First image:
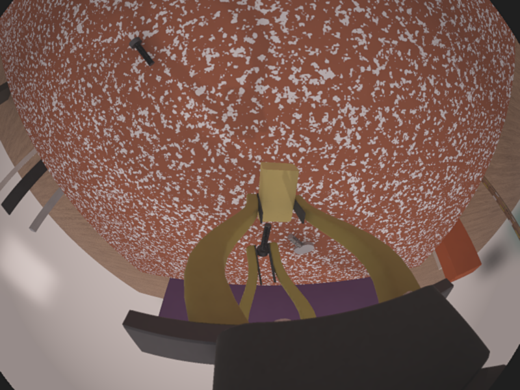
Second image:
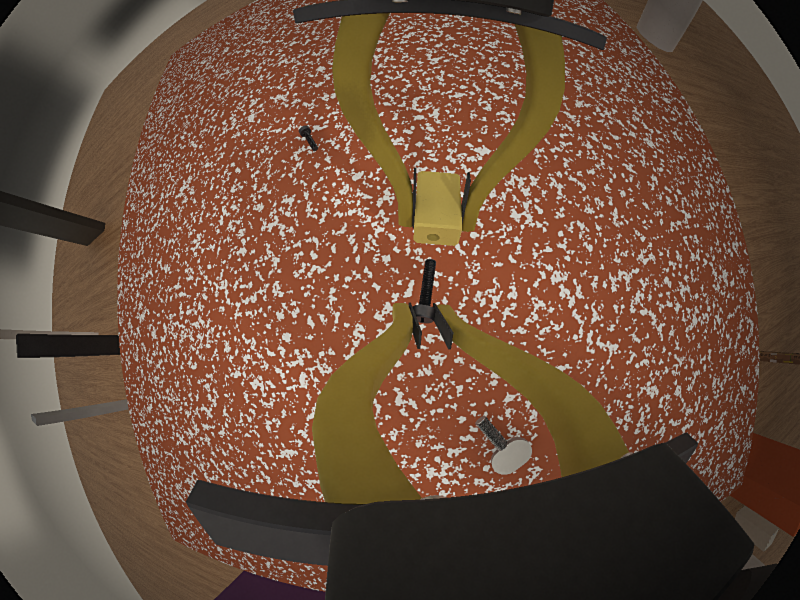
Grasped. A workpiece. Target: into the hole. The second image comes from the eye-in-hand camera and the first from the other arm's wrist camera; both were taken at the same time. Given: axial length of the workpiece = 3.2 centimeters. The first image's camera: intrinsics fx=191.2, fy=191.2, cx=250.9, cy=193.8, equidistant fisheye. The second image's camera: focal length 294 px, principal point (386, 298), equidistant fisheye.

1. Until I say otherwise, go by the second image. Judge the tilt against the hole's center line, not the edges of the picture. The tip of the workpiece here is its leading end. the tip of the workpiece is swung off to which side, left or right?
right
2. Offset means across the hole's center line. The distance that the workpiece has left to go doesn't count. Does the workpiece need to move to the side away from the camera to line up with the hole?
No
